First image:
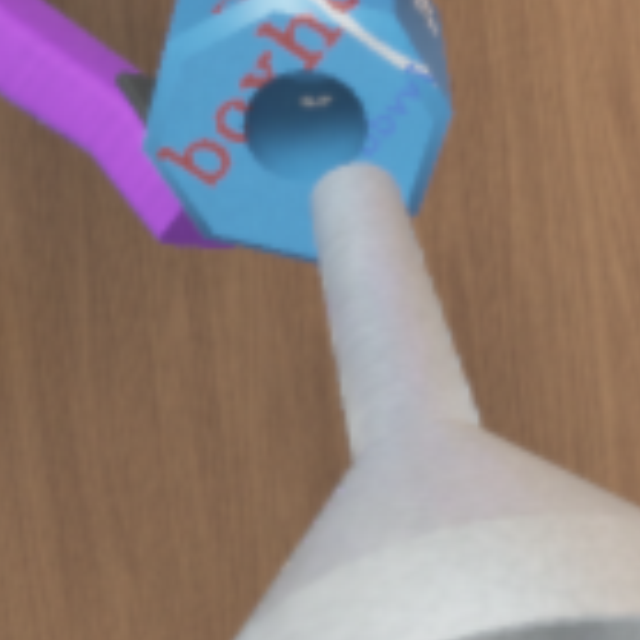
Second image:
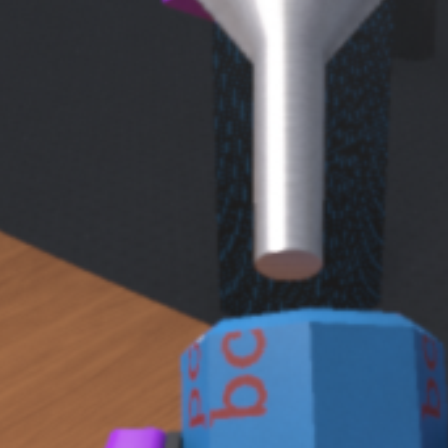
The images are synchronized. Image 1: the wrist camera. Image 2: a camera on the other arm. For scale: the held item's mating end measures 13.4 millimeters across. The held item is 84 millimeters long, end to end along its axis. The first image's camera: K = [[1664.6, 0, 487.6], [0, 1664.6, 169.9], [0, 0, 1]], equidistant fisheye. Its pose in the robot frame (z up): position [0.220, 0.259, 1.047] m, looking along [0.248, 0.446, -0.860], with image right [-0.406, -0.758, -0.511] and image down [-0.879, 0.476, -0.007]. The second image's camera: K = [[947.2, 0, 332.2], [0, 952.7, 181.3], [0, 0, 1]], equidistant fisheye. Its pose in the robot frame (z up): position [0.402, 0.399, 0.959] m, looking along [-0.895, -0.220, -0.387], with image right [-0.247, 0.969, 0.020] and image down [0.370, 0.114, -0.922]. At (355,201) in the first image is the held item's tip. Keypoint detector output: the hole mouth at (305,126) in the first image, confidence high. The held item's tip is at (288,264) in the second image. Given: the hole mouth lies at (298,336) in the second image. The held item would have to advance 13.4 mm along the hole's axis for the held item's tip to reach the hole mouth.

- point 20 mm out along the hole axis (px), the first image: (301,205)
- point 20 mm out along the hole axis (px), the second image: (293,211)
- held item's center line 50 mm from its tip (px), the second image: (289,31)
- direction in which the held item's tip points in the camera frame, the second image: [0.02, 0.84, -0.54]
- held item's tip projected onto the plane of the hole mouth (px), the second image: (291,346)
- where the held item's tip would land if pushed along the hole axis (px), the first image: (354,149)

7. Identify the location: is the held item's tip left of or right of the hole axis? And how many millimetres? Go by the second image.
left, 1 mm

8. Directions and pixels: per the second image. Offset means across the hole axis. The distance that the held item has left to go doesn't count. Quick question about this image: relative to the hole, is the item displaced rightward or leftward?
It's displaced leftward.

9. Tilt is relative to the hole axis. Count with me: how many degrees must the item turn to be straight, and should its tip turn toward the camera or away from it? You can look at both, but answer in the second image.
11.5 degrees, away from the camera.

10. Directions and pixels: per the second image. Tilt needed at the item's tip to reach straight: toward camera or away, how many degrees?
Away, 11.5°

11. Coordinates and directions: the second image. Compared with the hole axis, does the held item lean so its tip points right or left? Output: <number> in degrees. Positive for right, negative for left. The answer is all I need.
-1.6

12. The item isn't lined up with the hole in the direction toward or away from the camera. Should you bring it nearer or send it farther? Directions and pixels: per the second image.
Nearer

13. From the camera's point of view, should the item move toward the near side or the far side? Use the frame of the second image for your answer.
Toward the near side.

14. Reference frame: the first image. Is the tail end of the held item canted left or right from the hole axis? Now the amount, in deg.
right, 8.5°
